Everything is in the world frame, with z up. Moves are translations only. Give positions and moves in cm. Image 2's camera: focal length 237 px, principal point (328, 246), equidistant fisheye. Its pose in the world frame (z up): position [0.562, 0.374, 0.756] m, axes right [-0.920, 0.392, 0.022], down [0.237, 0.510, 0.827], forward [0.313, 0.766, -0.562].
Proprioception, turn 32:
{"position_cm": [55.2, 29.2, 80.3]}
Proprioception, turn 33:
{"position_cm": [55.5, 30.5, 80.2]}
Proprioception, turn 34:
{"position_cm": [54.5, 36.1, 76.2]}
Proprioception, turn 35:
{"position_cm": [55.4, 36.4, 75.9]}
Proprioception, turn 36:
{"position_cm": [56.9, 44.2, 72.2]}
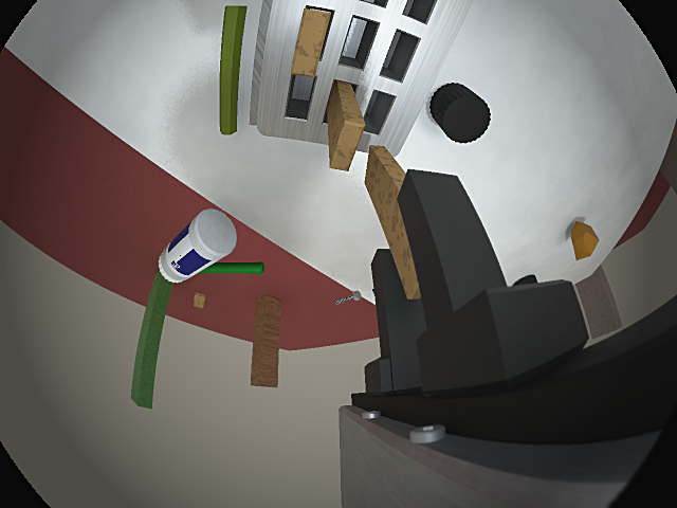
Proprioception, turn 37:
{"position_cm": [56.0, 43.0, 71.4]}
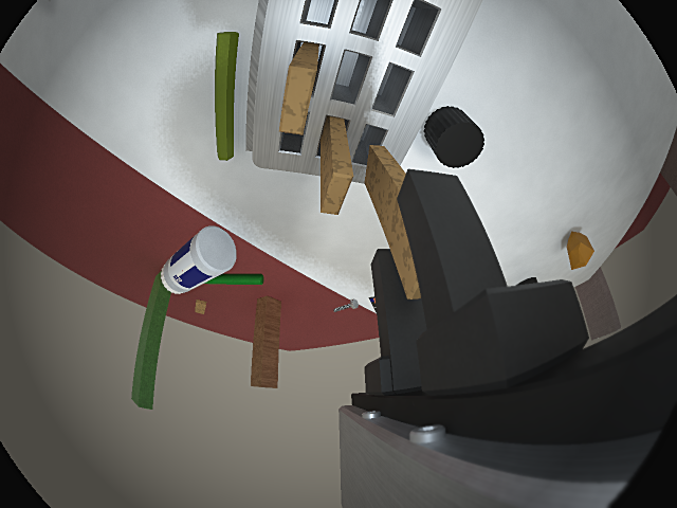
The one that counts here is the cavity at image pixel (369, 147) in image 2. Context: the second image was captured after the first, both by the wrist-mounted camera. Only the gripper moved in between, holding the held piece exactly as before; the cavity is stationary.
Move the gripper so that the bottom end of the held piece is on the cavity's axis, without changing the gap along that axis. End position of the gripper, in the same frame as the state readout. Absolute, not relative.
[56.0, 42.6, 71.4]
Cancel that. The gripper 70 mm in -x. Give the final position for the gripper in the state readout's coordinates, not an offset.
[49.0, 43.0, 71.4]
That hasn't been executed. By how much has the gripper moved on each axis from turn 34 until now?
[1.5, 6.9, -4.8]
